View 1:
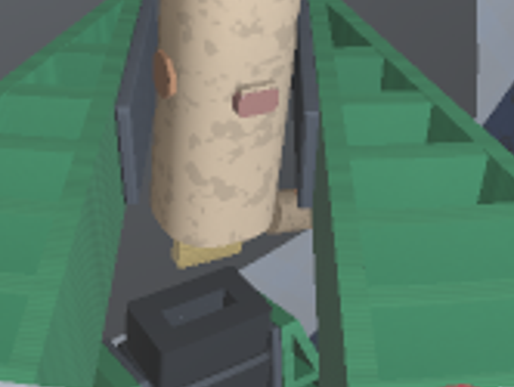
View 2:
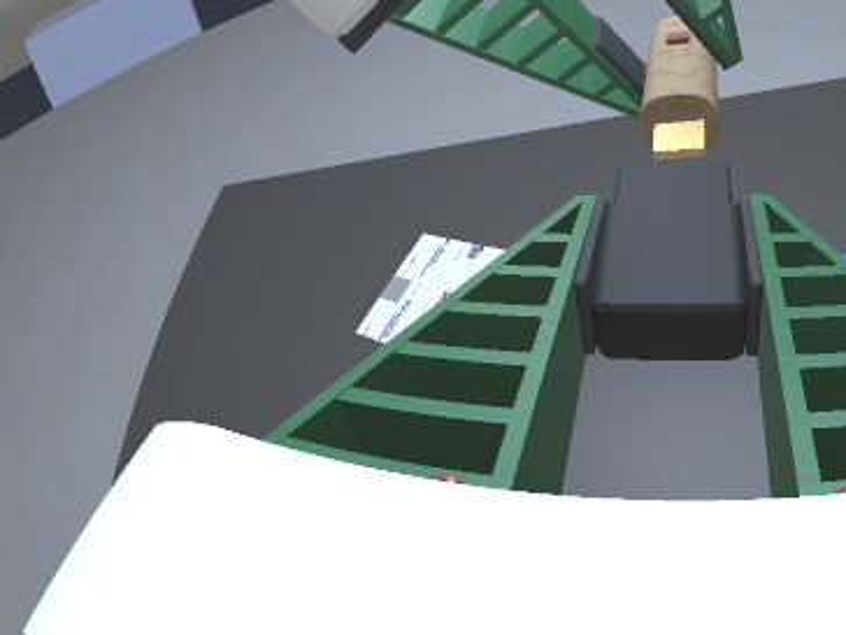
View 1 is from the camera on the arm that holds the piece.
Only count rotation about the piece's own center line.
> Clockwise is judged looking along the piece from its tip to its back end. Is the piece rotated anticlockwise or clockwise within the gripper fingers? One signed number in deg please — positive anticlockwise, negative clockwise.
-29
